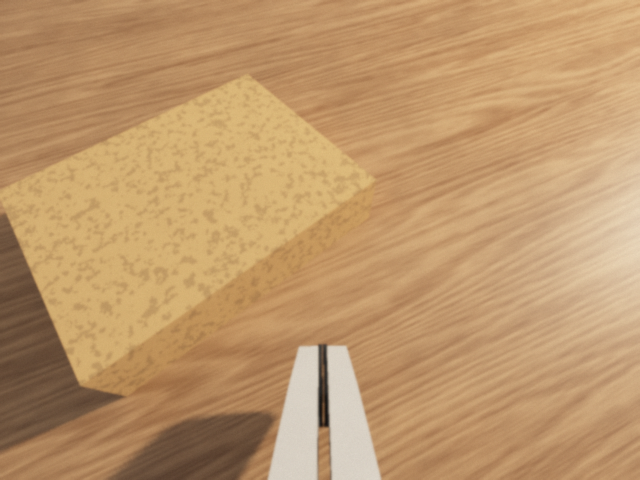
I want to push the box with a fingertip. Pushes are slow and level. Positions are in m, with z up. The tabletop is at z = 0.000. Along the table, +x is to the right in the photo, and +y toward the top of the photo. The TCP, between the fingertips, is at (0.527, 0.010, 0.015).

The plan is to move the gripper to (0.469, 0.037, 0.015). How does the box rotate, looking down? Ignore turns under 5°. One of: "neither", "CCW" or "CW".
CW

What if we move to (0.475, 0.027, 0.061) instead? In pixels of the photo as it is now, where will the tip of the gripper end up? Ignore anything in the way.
(76, 232)

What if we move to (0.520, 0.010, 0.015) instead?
(299, 358)
